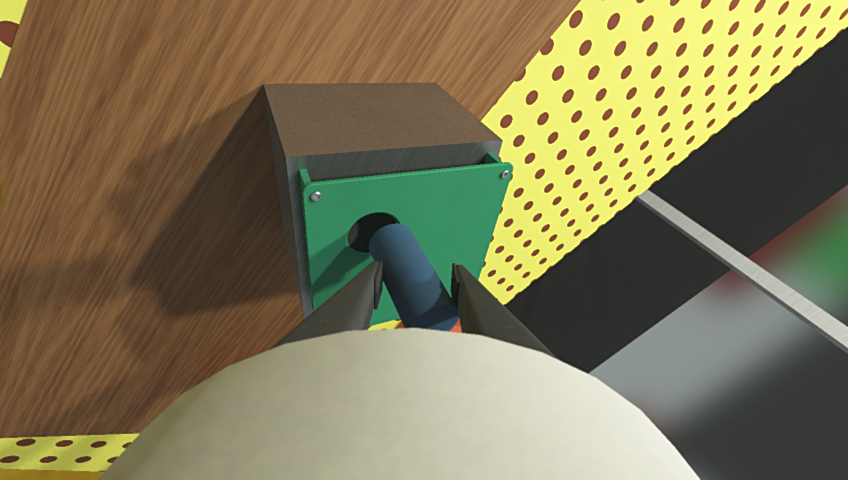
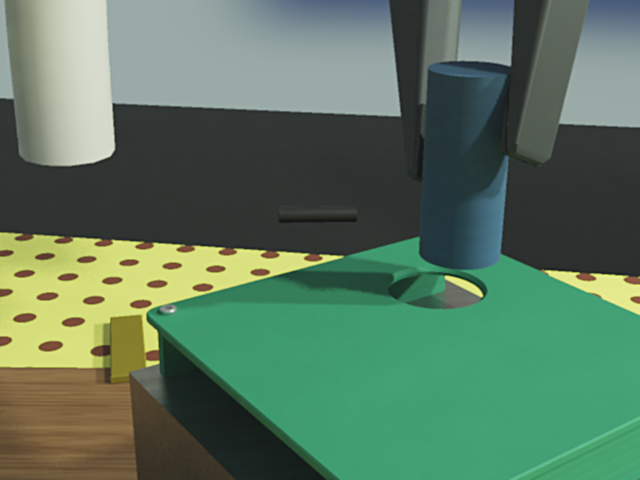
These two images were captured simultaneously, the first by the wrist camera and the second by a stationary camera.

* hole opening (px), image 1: (373, 235)
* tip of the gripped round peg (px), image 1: (390, 242)
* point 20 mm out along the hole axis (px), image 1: (387, 262)
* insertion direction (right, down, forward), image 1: [-0.39, -0.63, 0.67]
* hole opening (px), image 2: (435, 286)
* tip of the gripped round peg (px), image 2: (459, 254)
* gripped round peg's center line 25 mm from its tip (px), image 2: (465, 166)
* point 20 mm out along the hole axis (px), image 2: (439, 219)
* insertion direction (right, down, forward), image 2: [-0.01, 0.93, 0.36]
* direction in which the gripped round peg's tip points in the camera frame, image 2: [-0.01, 0.93, 0.36]
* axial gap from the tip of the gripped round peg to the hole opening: 10.7 mm
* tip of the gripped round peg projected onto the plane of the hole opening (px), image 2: (456, 289)
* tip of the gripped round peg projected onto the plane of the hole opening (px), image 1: (383, 228)

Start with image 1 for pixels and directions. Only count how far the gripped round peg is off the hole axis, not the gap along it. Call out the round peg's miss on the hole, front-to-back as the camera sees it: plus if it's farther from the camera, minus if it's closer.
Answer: -1.3 mm

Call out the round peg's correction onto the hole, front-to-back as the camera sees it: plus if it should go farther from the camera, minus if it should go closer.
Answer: +1.3 mm

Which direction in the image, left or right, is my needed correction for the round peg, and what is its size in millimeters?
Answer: Left, 5.9 mm

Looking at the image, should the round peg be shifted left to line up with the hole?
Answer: Yes

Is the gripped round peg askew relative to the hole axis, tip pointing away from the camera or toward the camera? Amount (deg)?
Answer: 0 degrees
